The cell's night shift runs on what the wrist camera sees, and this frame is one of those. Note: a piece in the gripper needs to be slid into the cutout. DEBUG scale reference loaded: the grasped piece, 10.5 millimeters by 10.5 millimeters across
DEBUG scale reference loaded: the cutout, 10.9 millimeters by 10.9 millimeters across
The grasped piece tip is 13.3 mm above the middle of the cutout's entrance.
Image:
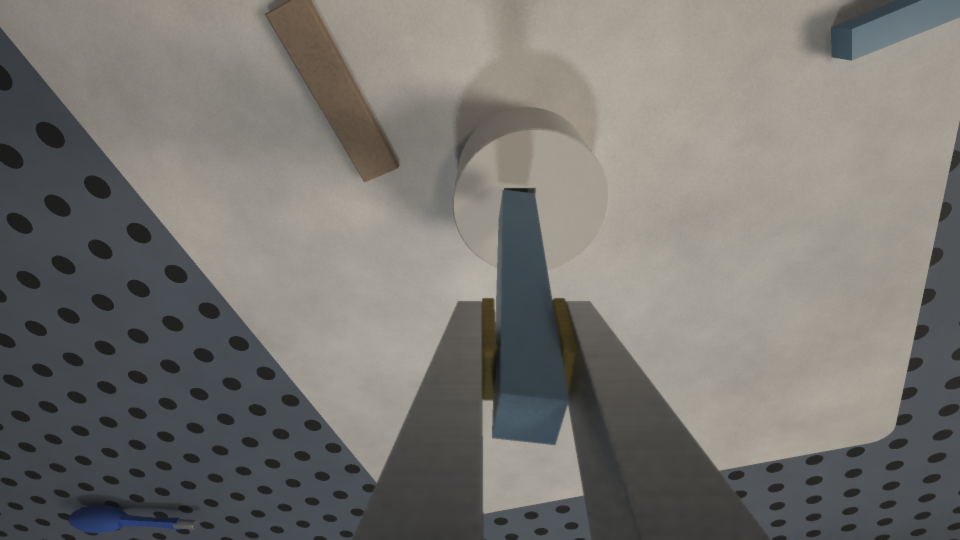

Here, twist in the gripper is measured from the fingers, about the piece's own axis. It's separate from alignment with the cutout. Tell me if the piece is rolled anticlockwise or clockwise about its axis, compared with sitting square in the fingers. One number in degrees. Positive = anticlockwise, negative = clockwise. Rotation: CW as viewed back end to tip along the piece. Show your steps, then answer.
Across its tip, its midline runs from (500, 204) to (532, 208)
Square in the fingers, that would run from (500, 206) to (532, 206)
So it's rolled about 6° clockwise
=> -6

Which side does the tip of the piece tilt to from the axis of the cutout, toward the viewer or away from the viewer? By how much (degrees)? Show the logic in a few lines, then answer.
If it were straight, the piece would be seen about 24° from end-on
It's seen about 23° from end-on
Its back end leans 24 - 23 = 1° toward the viewer, so its tip points away from the viewer
=> 1° away

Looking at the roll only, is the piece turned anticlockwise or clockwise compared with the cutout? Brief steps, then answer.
Across its tip, its midline runs from (500, 204) to (532, 208)
Matched to the cutout, that would run from (500, 206) to (532, 206)
So it's rolled about 6° clockwise
=> clockwise

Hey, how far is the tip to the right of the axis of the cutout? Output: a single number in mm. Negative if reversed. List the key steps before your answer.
Tip at (516, 206), cutout at (518, 202)
Gap along the axis ≈ 13.3 mm
Pushed straight in, it lands at (514, 191)
Its miss has a component of 2.8 px to the left
Scale that way ≈ 2.81 px/mm
Offset = 2.8 / 2.81 = 1.0 mm
=> -1.0

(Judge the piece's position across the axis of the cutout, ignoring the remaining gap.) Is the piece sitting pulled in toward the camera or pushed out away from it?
Pulled in toward the camera, 4.5 mm.

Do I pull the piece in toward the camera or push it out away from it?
Push it out away from the camera, 4.5 mm.

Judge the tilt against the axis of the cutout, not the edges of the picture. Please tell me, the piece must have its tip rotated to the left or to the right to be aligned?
To the left.

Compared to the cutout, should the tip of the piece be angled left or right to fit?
Left.

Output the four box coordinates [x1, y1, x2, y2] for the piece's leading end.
[498, 189, 534, 222]

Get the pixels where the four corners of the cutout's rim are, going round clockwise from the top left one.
(504, 188), (534, 188), (533, 216), (503, 216)

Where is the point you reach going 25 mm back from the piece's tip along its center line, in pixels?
(518, 241)

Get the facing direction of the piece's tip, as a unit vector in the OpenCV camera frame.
[0.05, -0.51, 0.86]
